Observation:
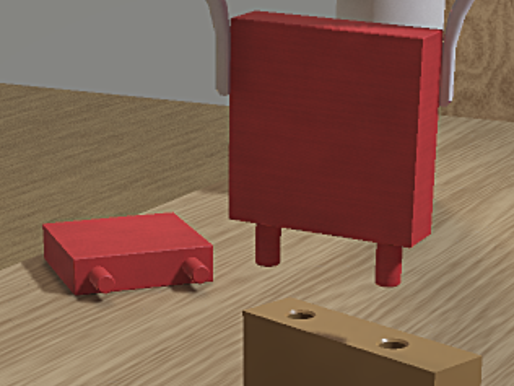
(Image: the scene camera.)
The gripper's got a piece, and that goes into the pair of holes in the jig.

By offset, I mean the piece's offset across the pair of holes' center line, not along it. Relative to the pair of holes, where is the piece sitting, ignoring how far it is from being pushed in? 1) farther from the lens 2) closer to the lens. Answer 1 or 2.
2

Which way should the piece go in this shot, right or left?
It should go right.

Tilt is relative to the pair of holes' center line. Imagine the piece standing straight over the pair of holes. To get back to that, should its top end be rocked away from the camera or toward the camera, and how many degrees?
Away from the camera, 2 degrees.

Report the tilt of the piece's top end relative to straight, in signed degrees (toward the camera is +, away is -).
+2°
